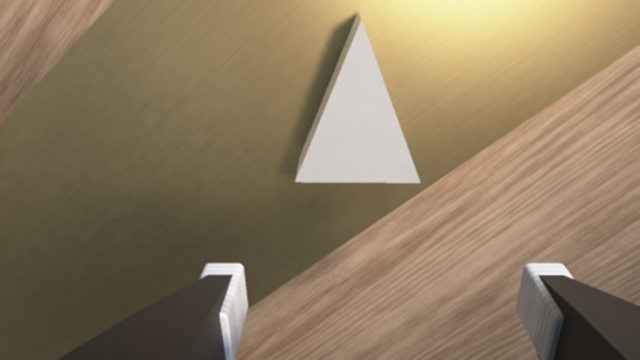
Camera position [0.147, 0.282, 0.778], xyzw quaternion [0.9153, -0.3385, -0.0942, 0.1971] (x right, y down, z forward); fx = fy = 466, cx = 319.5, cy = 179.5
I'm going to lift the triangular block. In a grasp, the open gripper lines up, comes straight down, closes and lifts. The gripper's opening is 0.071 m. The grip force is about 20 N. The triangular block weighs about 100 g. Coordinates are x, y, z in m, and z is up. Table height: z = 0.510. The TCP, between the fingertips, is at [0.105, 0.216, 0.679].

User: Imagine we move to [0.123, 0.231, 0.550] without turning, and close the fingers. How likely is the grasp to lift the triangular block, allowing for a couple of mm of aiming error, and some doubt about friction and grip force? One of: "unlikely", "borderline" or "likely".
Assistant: borderline
